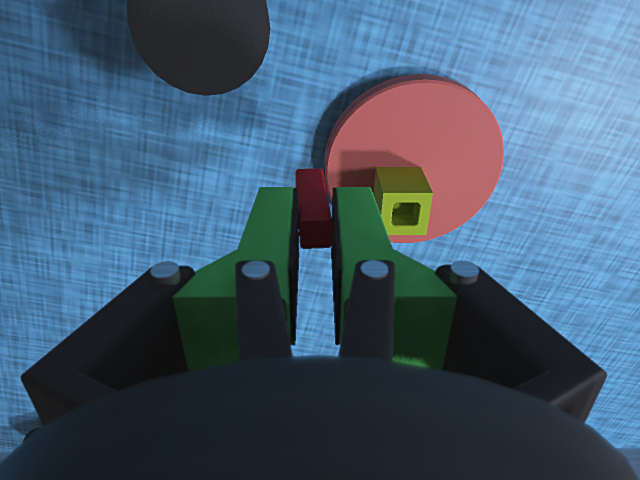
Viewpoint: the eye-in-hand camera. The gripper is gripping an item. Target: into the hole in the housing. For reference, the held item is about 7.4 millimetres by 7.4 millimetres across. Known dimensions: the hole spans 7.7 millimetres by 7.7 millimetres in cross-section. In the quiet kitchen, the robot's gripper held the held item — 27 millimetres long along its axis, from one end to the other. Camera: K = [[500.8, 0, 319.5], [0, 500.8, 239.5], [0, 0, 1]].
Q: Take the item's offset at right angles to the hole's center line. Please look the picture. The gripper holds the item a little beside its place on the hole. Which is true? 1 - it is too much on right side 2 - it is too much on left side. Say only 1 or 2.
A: 2

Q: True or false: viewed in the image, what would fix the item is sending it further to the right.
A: True

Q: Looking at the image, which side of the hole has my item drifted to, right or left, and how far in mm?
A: Left, 24.4 mm

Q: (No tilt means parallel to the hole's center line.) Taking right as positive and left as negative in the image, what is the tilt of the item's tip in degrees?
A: -3°

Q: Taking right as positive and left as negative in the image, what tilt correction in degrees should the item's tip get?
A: 3°

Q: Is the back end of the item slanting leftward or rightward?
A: It slants rightward.

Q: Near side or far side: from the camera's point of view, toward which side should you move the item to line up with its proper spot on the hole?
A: Far side

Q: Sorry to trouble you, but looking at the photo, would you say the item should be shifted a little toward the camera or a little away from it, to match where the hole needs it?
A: away

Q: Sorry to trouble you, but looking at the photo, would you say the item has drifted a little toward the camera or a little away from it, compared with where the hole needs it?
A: toward
